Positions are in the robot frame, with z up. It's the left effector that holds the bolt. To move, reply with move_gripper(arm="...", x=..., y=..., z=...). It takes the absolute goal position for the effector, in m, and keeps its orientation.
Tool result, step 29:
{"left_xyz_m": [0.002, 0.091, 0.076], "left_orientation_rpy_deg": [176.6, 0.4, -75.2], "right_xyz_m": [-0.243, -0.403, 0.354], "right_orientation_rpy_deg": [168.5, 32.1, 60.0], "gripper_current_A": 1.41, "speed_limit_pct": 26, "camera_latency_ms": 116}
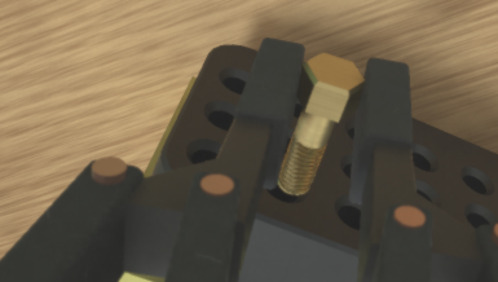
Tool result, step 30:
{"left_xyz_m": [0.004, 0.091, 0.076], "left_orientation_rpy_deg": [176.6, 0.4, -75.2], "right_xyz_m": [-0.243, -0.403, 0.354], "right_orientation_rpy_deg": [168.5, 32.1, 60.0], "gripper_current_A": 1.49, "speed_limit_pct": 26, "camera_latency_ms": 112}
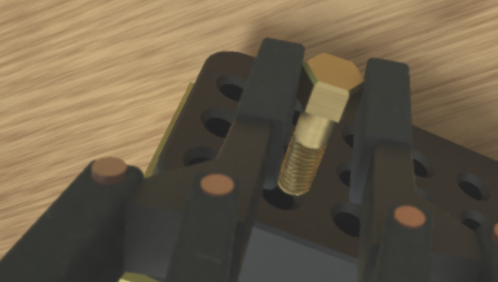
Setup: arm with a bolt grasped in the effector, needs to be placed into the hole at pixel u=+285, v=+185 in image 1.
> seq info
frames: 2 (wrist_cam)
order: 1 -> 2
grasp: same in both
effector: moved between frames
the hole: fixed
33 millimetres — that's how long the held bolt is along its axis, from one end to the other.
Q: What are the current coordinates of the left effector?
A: [0.004, 0.091, 0.076]

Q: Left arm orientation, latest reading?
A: [176.6, 0.4, -75.2]

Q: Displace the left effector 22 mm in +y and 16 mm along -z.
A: move_gripper(arm="left", x=0.004, y=0.113, z=0.060)
